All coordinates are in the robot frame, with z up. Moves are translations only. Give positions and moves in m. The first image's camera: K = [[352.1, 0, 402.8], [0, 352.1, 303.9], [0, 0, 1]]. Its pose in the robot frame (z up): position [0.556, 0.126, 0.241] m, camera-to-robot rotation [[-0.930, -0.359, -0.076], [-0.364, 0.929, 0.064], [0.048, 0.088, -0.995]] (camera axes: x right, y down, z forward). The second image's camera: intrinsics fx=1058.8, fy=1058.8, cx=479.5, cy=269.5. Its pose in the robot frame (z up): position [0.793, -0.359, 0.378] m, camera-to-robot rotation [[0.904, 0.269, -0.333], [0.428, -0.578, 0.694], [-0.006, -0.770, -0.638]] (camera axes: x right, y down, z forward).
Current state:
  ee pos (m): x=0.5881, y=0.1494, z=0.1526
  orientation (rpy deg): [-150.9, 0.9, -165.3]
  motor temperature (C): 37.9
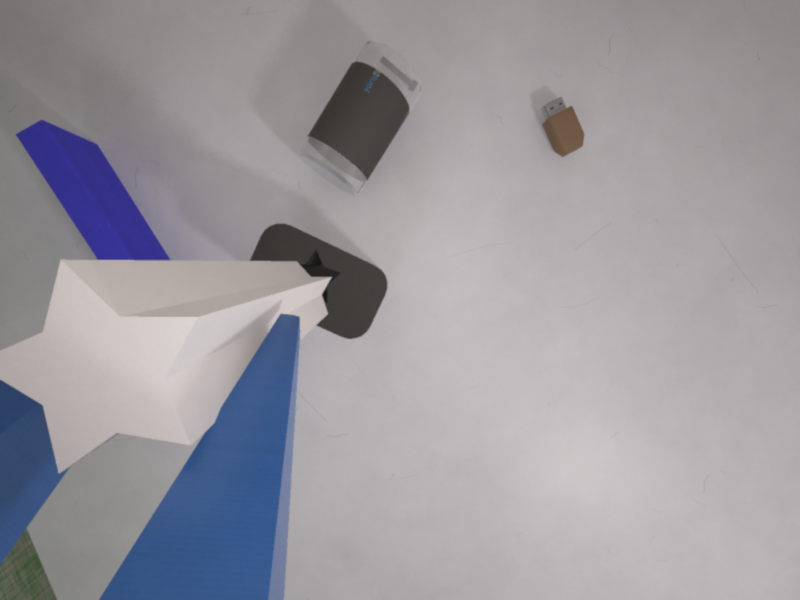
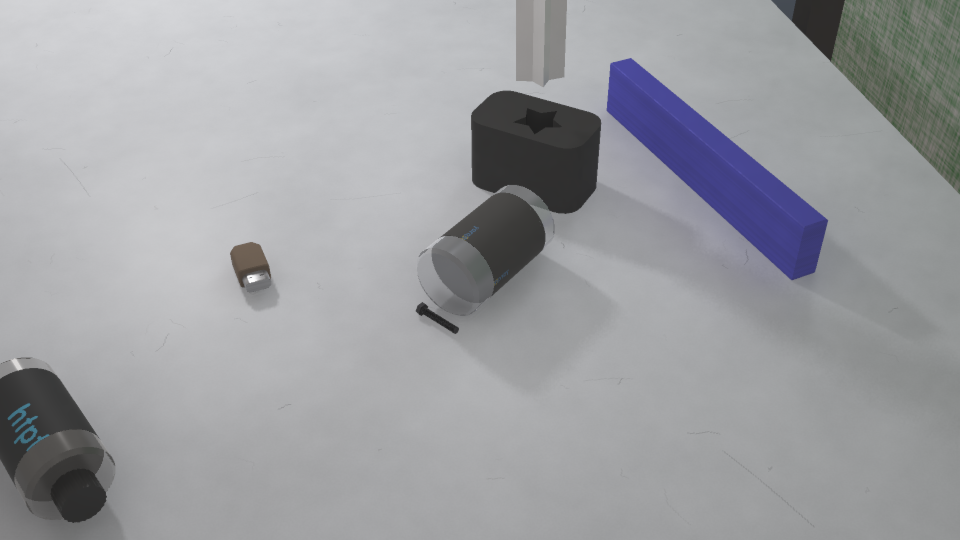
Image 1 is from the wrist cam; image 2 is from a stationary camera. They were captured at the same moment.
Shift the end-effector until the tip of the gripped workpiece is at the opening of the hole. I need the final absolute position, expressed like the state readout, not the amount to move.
x=0.5914, y=0.1437, z=0.1262
